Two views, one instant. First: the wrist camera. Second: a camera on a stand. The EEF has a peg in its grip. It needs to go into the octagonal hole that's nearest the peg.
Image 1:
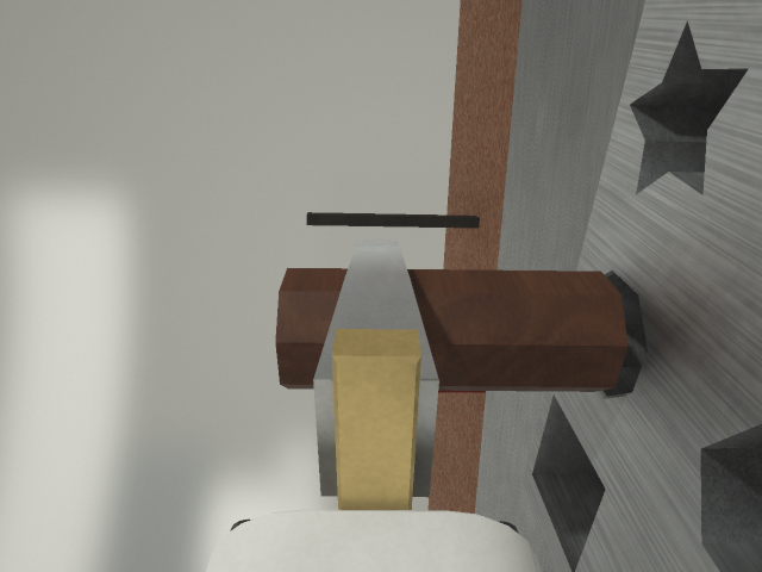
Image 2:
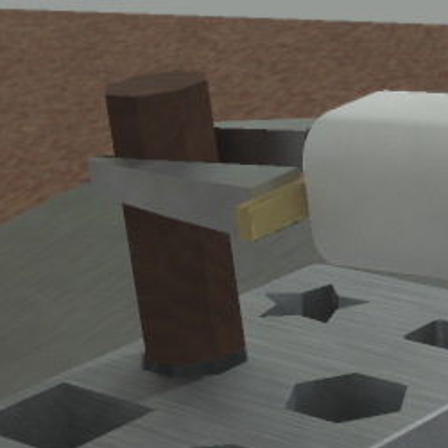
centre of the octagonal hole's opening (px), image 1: (608, 335)
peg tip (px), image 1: (598, 332)
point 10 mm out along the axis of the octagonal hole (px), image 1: (573, 335)
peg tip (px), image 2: (195, 346)
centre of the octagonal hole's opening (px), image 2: (193, 356)
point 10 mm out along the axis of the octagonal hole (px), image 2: (191, 326)
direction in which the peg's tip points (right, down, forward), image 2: [0.15, 0.96, 0.23]
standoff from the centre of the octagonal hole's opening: 3 mm
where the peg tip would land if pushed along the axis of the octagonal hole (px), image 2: (195, 355)
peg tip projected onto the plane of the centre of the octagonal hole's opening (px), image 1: (609, 332)
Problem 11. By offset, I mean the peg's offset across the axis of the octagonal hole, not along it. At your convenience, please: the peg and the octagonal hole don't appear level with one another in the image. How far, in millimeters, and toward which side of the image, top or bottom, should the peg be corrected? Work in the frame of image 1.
Toward the bottom, 1 mm
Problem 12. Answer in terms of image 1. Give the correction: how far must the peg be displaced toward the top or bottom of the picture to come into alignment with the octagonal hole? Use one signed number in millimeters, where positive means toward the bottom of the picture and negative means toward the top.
+1 mm
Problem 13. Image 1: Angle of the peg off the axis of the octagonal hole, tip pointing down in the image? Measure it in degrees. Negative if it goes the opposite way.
1
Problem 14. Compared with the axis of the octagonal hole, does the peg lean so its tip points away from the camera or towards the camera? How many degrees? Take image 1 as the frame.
towards, 4°
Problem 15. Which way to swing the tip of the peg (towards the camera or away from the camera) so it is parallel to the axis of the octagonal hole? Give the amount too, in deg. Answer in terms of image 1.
away, 4°
